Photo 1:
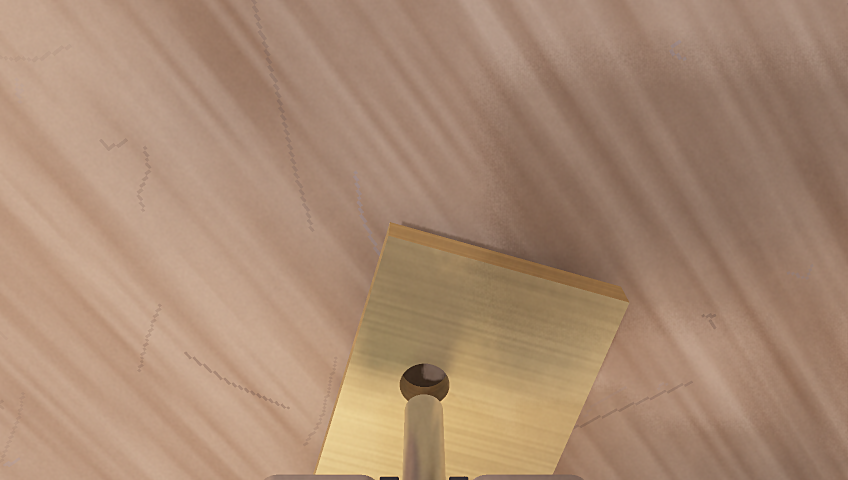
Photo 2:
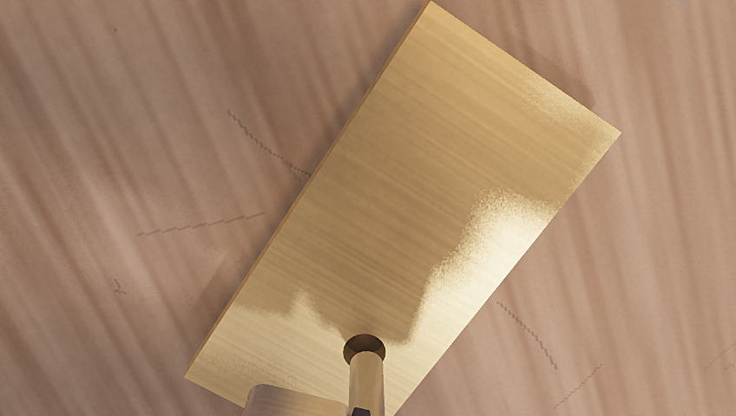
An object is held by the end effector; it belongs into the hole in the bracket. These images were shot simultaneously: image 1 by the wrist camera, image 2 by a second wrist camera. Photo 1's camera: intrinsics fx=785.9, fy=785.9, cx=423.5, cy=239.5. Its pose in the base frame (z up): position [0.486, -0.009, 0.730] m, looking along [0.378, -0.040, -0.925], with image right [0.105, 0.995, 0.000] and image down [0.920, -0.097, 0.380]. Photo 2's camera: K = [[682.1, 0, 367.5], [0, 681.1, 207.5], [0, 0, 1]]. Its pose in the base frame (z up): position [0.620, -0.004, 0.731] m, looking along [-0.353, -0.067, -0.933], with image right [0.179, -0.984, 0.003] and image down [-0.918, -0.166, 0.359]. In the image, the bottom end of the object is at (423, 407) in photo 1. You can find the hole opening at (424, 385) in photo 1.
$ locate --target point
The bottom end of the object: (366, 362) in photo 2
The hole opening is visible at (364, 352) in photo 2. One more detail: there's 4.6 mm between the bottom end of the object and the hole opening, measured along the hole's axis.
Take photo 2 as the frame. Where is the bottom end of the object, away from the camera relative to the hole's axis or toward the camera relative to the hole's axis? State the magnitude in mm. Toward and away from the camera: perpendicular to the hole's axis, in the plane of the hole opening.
toward, 0.9 mm
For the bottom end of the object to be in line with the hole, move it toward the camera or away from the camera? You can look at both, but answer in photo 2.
away
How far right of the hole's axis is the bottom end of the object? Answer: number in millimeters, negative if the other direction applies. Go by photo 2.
0.4
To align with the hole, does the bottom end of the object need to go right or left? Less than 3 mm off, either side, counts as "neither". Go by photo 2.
neither
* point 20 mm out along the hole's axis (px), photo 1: (424, 469)
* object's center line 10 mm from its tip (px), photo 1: (423, 449)
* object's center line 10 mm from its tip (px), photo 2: (366, 398)
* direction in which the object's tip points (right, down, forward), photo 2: [0.00, -0.36, 0.93]
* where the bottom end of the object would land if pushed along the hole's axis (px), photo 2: (366, 348)
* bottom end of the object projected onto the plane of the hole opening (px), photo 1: (423, 390)
